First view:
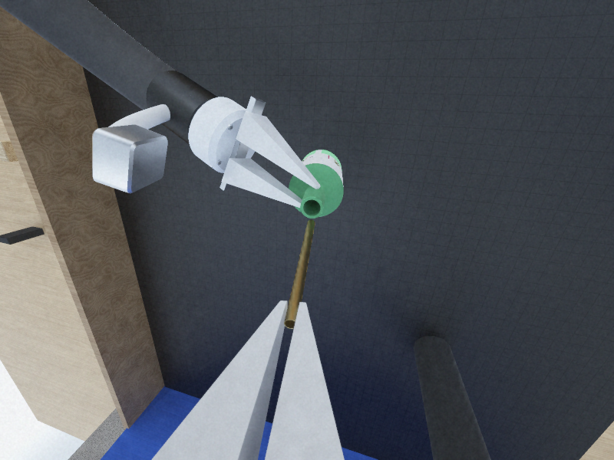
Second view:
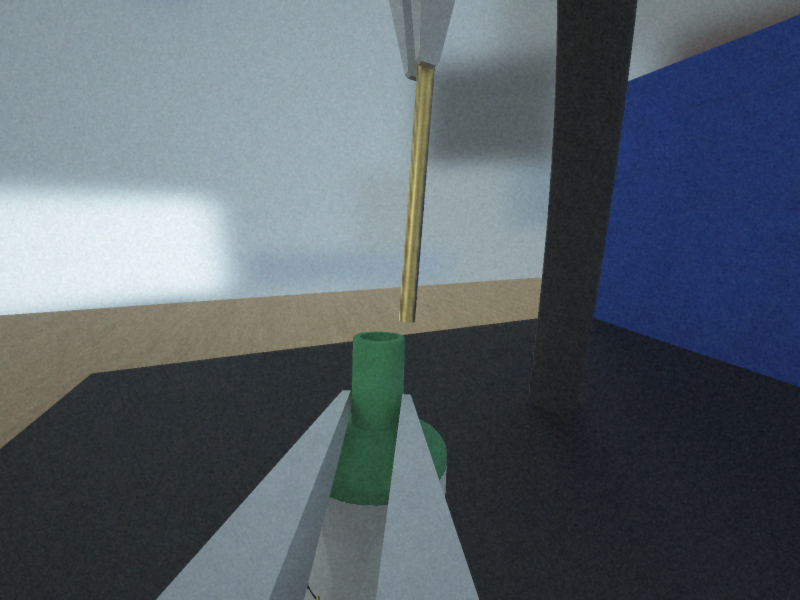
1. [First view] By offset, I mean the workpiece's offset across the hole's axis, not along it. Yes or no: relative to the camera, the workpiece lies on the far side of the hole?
Yes
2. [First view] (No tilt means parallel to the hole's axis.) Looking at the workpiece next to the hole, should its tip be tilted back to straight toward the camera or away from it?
Its tip should be tilted back away from the camera.
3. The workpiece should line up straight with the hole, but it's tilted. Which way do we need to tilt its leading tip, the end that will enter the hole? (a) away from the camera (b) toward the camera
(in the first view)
a
